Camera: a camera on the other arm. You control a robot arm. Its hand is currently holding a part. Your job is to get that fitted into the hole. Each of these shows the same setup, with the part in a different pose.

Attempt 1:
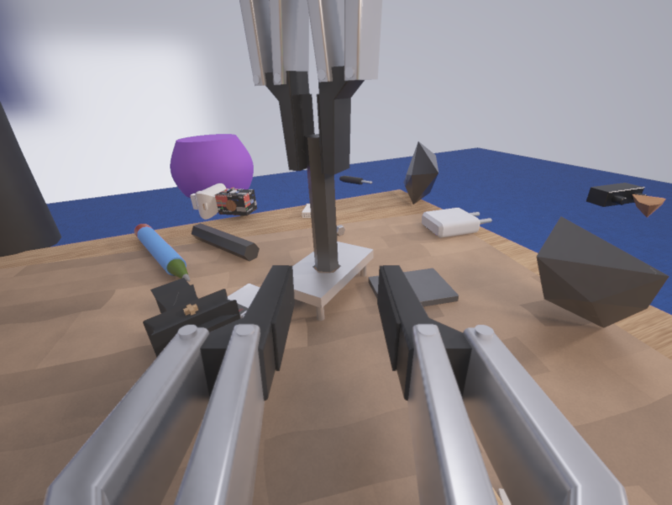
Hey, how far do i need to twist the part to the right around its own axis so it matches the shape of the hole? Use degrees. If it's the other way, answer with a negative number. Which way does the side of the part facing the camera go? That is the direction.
+10.2
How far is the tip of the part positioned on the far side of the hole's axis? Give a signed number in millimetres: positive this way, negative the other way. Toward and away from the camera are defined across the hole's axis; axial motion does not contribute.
-0.2
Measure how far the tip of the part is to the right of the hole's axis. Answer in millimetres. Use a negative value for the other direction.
0.0
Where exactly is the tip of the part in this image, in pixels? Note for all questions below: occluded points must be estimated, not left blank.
(326, 266)
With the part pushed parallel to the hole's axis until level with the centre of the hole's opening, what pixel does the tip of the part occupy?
(326, 266)
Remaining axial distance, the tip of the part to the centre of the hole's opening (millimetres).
0.1 mm

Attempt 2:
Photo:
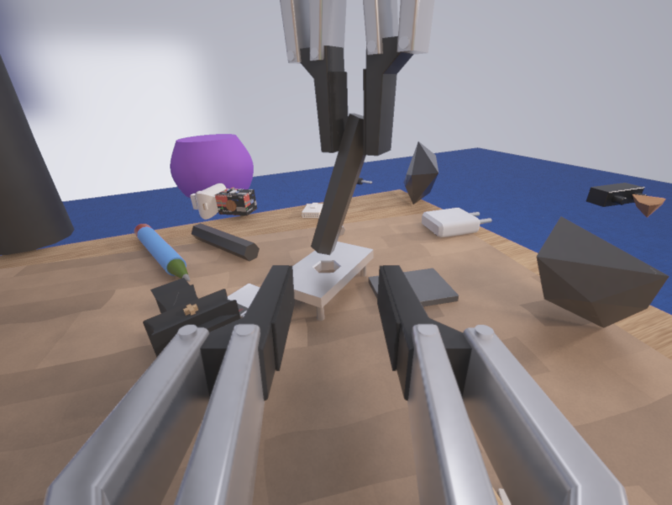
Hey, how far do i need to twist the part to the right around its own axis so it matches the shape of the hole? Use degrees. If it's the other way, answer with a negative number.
-10.9
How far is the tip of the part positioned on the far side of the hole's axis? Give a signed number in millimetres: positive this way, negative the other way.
+0.9
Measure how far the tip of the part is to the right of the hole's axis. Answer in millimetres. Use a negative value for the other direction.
-2.0
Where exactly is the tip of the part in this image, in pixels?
(322, 248)
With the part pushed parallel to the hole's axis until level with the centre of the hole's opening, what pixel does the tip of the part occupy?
(323, 266)
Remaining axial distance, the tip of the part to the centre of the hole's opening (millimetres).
13.6 mm

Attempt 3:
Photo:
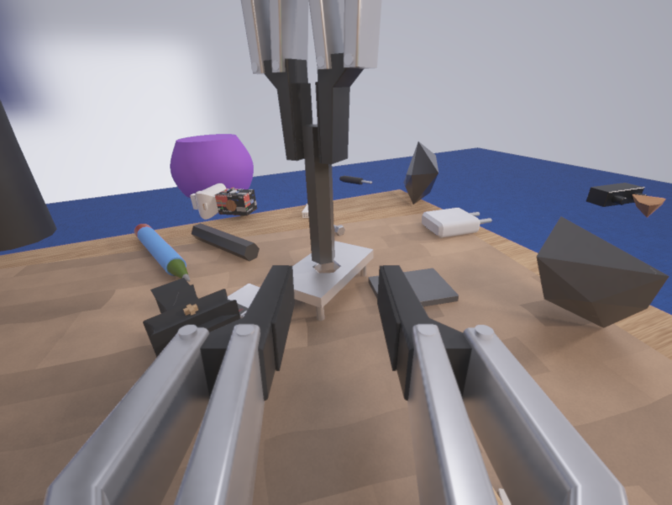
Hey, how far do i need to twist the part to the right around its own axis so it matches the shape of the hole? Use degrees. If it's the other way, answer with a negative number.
-19.1
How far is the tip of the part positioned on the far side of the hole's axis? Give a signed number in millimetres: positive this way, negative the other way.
+1.2
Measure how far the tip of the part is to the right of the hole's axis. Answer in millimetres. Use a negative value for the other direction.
-1.8
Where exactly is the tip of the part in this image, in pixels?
(323, 258)
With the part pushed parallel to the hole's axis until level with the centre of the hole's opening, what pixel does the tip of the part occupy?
(324, 265)
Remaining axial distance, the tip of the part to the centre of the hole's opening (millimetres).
5.6 mm

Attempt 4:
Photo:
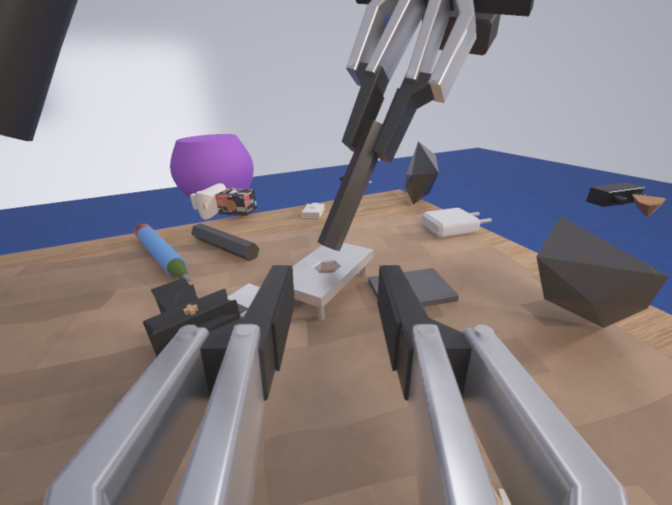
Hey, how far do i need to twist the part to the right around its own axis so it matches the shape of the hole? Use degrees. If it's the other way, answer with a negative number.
-0.3
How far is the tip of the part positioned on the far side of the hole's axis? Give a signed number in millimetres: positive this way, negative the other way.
+3.0
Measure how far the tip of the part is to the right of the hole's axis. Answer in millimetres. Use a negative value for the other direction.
+2.2
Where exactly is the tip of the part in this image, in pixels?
(328, 246)
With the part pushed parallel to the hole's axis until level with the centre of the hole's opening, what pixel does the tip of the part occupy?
(329, 264)
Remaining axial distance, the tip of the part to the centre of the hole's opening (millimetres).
13.6 mm

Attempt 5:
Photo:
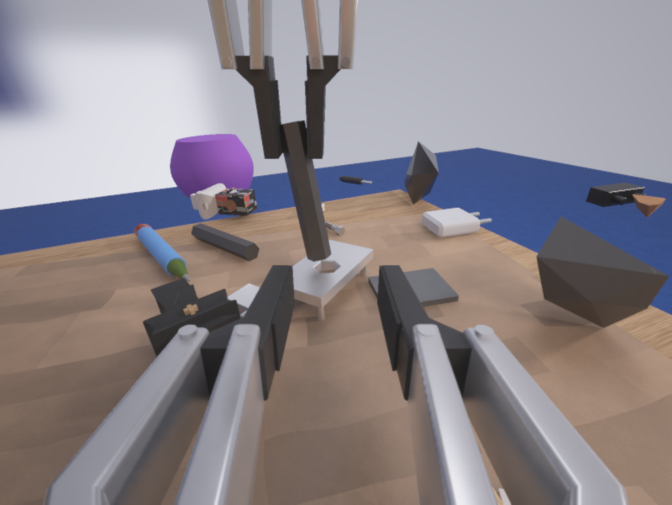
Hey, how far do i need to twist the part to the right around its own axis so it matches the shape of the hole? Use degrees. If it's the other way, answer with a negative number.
-7.0
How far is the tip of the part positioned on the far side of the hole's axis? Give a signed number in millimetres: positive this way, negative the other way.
-0.2
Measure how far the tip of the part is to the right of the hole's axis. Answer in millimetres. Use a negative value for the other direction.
-4.4
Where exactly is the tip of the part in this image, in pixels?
(319, 256)
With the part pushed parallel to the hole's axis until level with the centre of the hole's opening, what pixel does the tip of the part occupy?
(320, 267)
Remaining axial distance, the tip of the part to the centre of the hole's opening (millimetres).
8.1 mm

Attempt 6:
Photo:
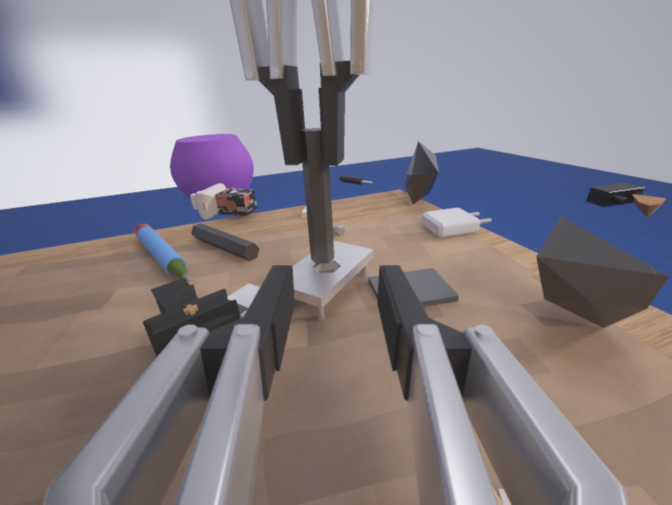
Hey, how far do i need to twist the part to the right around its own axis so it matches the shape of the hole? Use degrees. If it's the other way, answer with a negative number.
-2.0
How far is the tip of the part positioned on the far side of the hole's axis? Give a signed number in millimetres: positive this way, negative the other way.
+6.3
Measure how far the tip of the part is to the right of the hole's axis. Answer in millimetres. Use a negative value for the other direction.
-2.4
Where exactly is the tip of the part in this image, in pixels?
(322, 258)
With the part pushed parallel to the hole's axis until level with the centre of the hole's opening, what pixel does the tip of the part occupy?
(322, 262)
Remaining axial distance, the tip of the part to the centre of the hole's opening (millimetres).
2.9 mm

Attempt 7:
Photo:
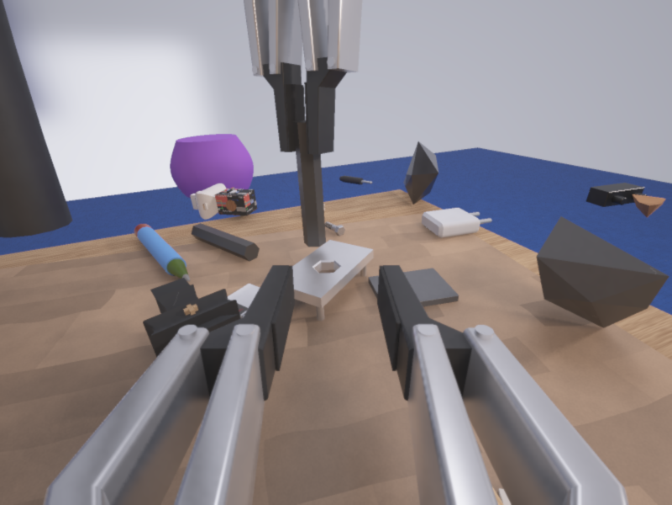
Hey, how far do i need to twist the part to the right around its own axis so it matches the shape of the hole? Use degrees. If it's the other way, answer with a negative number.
+1.8
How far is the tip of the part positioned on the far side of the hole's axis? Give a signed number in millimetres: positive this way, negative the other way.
+27.7
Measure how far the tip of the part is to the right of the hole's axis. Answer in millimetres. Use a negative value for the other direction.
-7.2
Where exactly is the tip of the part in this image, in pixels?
(315, 242)
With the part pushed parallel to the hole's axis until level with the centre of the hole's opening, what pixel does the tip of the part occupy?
(315, 249)
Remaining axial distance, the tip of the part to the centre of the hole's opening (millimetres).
5.7 mm
